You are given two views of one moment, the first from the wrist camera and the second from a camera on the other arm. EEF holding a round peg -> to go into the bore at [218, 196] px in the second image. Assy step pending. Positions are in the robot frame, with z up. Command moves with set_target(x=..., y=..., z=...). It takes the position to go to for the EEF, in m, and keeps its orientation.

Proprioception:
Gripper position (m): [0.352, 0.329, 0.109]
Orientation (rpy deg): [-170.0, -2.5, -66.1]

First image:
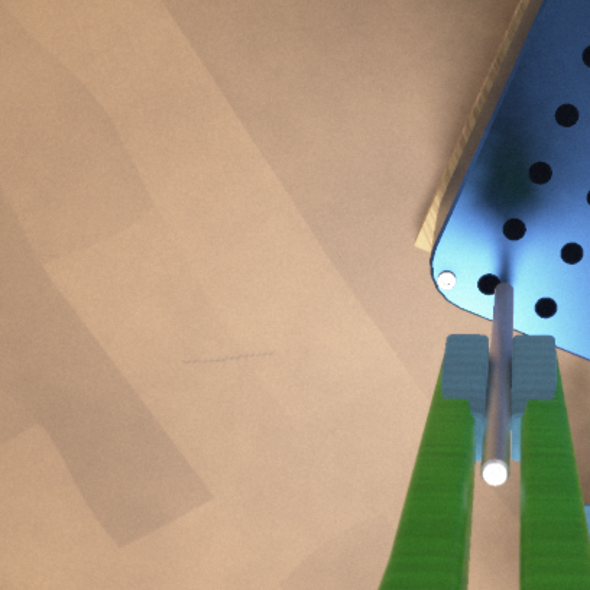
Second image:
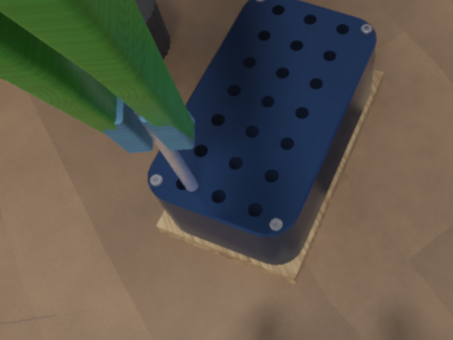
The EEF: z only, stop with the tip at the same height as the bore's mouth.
set_target(x=0.352, y=0.329, z=0.109)

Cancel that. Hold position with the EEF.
set_target(x=0.352, y=0.329, z=0.109)
